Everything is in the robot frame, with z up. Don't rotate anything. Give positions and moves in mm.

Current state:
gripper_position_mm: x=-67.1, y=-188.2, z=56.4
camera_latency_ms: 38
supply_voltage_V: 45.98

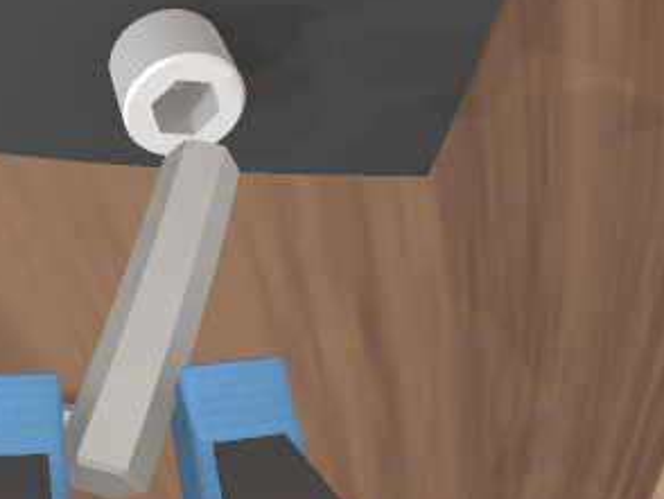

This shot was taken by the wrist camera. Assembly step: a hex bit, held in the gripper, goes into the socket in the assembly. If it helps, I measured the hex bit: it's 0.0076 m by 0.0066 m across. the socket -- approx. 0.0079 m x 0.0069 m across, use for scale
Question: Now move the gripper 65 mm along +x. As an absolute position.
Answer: x=-2.1, y=-188.2, z=56.4
